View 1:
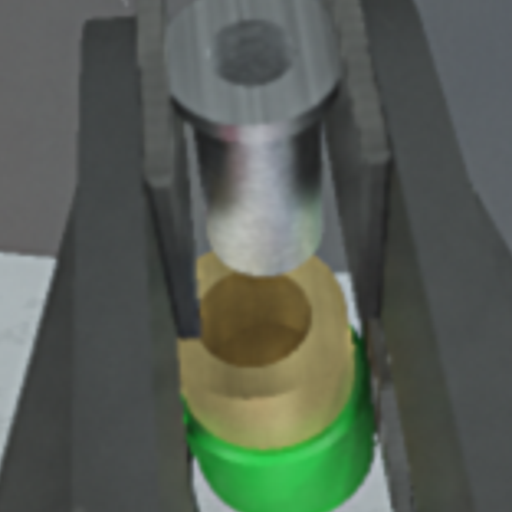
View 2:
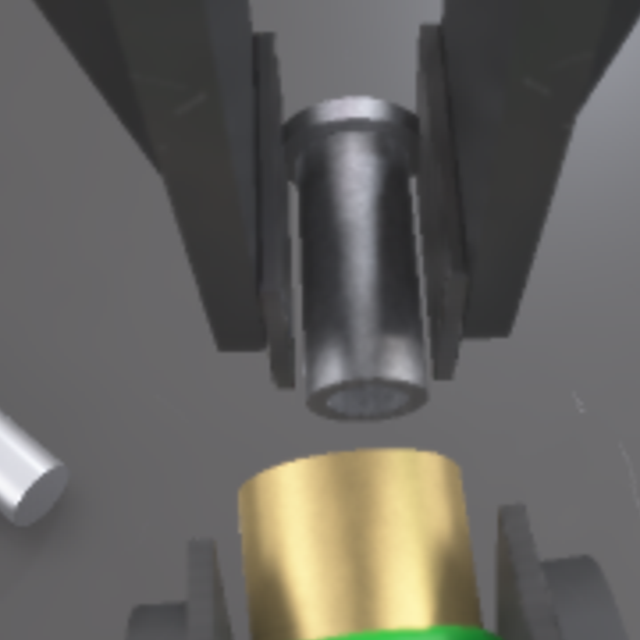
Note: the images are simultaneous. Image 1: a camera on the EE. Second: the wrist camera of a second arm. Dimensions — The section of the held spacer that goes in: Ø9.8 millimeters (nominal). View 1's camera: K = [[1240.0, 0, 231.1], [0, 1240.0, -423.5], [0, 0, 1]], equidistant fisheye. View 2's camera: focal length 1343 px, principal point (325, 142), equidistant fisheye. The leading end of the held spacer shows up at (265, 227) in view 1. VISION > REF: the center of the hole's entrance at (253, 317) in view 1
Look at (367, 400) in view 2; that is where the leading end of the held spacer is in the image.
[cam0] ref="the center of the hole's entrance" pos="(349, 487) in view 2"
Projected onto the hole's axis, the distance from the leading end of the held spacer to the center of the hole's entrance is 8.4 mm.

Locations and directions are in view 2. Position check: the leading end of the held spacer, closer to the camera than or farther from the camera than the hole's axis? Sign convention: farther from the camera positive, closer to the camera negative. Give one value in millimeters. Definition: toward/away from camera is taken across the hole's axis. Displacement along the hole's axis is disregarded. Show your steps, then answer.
View 2: tip at (367, 400), hole at (349, 487)
View 1: tip at (265, 227), hole at (253, 317)
Let g be the gap along the axis, d the offset away from view 2's camera, and s the offset to the right in view 2
s ≈ 2.2 mm
In view 2 it looks 6.7 mm out along the axis: 0.96 g - 0.3 d = 6.7
In view 1 it looks 7.5 mm out along the axis: 0.46 g + 0.88 d - 0.13 s = 7.5
Solving: g = 8.4 mm, d = 4.5 mm
So: 4.5

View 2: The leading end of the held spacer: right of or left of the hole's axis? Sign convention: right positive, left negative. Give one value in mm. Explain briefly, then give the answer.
Tip at (367, 400), hole at (349, 487)
Gap along the axis ≈ 8.4 mm
Pushed straight in, it lands at (380, 500)
Its miss has a component of 29.2 px right
Scale that way ≈ 13.16 px/mm
Offset = 29.2 / 13.16 = 2.2 mm
So: 2.2
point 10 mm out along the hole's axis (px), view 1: (240, 266)
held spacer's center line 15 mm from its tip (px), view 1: (257, 129)
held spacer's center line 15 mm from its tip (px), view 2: (357, 236)
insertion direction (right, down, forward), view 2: [0.11, 0.84, -0.53]
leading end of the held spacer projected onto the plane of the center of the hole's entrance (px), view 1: (274, 272)
